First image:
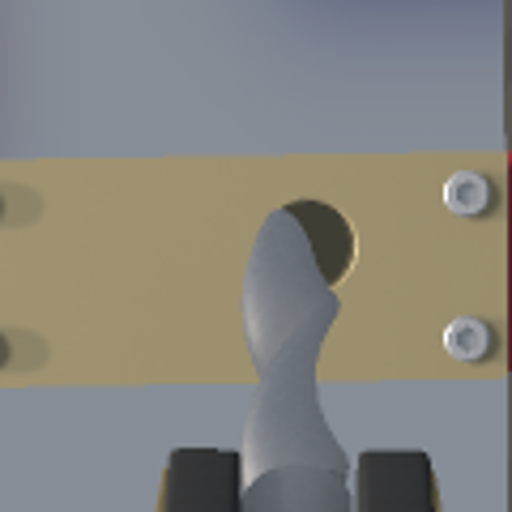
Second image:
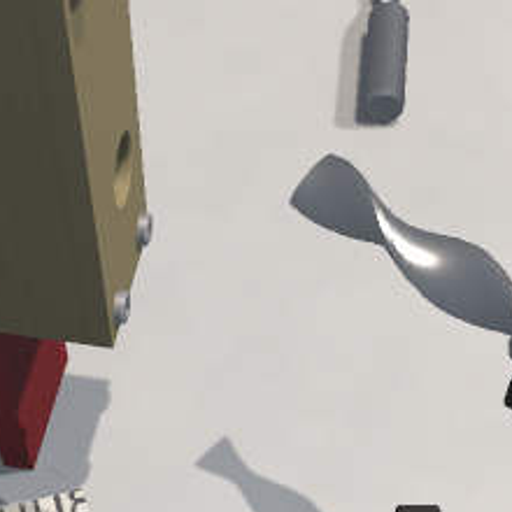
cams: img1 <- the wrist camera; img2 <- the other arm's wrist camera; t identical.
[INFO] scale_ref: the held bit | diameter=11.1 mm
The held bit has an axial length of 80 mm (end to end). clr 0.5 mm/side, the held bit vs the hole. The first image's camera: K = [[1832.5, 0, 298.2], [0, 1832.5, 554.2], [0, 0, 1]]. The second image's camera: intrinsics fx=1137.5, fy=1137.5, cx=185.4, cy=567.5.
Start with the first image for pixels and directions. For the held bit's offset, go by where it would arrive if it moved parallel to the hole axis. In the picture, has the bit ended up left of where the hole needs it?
Yes
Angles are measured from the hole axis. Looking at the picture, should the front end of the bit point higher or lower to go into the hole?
lower
